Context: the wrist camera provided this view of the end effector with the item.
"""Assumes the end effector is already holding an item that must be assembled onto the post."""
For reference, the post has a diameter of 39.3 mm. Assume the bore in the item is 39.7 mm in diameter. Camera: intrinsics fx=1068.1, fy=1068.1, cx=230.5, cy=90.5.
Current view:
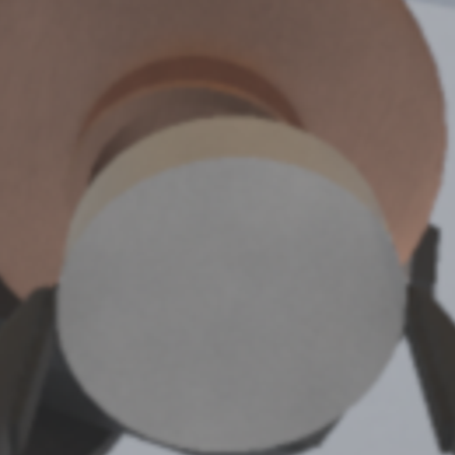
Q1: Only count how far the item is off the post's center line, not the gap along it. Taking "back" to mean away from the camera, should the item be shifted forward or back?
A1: back
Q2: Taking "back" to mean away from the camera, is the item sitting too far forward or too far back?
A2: too far forward
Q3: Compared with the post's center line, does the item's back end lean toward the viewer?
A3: No
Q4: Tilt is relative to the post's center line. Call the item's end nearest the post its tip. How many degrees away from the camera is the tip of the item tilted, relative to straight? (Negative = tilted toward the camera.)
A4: -3°
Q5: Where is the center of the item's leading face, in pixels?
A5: [227, 263]
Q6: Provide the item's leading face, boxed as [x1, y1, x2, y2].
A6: [66, 116, 388, 393]
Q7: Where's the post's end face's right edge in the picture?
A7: [312, 207]
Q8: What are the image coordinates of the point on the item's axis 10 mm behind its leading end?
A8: [232, 305]
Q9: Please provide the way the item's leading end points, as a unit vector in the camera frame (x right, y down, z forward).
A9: [-0.05, -0.39, 0.92]
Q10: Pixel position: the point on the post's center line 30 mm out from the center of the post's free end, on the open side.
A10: [182, 303]
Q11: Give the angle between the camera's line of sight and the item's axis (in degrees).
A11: 32
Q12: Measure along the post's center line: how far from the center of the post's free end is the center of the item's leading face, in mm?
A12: 21 mm
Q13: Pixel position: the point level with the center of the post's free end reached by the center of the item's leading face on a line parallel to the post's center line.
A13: [228, 195]
